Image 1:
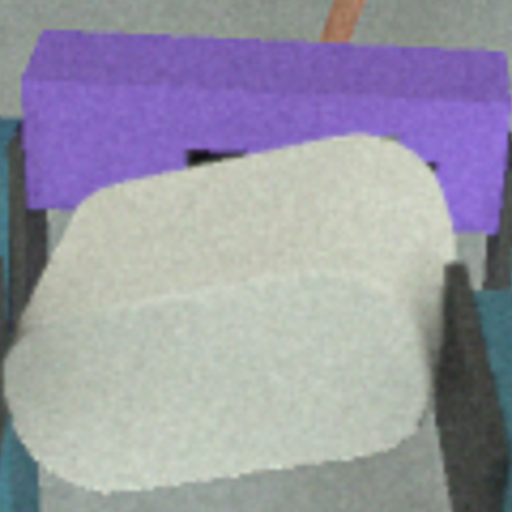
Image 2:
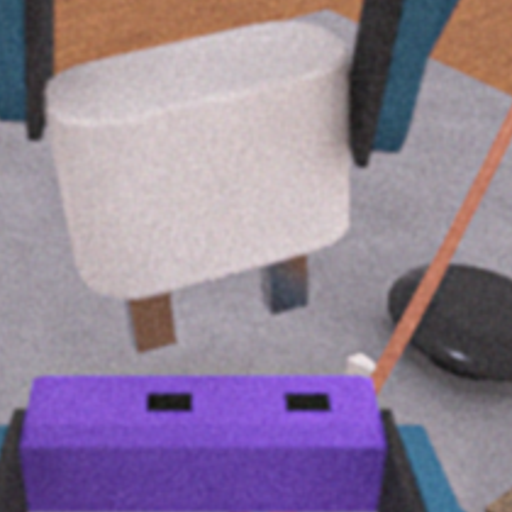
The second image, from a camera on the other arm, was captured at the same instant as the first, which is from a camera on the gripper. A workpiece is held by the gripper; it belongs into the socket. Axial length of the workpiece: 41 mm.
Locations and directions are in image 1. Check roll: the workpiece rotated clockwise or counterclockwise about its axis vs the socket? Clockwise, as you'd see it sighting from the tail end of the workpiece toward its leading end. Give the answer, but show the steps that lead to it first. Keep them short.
Across its leading end, its midline runs from (161,198) to (404,147)
Matched to the socket, that would run from (154,160) to (409,186)
So it's rolled about 19° counterclockwise
Final answer: counterclockwise
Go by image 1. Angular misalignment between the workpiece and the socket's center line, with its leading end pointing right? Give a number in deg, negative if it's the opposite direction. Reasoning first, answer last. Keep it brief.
Leading end at (280,173)
30 mm back along its center line: (231,322)
If it were straight, that would be at (261,321)
The difference has a component of 30.0 px left
At about 10.47 px/mm, that's 30.0 / 10.47 = 2.9 mm
Its tail end leans asin(2.9 / 30) = 6° that way, so its leading end points right
Final answer: 6
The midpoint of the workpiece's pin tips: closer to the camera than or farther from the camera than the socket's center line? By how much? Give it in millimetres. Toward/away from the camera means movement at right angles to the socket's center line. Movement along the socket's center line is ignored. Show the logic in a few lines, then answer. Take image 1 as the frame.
Image 1: leading end at (280,173), socket at (309,174)
Image 2: leading end at (220,324), socket at (238,402)
Let g be the gap along the axis, d the offset away from image 1's camera, and s the offset to the right in image 1
s ≈ -3.3 mm
In image 1 it looks 0.2 mm out along the axis: 0.47 g + 0.88 d + 0.02 s = 0.2
In image 2 it looks 12.0 mm out along the axis: 0.77 g - 0.63 d = 12.0
Solving: g = 11.0 mm, d = -5.6 mm
Final answer: 5.6 mm closer
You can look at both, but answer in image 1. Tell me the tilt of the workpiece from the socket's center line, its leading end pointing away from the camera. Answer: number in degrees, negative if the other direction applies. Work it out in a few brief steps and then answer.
If it were straight, the workpiece would be seen about 28° from end-on
It's seen about 30° from end-on
Its tail end leans 30 - 28 = 2° farther from the camera, so its leading end points closer to the camera
Final answer: -2
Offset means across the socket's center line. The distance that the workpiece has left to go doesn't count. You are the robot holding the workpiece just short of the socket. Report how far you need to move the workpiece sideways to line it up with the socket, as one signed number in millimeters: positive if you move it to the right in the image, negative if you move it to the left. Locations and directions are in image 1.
+3.3 mm
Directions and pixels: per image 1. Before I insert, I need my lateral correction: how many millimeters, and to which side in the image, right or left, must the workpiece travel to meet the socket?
3.3 mm, right
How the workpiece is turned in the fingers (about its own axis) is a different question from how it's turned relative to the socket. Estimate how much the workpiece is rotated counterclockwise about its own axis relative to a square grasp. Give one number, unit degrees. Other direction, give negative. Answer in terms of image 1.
19
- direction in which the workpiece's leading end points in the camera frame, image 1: [0.19, -0.53, 0.82]
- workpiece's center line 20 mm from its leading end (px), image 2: (209,211)
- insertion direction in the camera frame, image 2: [0.00, 0.77, 0.64]
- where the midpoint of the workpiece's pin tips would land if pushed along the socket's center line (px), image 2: (219,379)
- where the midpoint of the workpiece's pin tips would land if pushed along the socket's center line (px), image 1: (285,129)
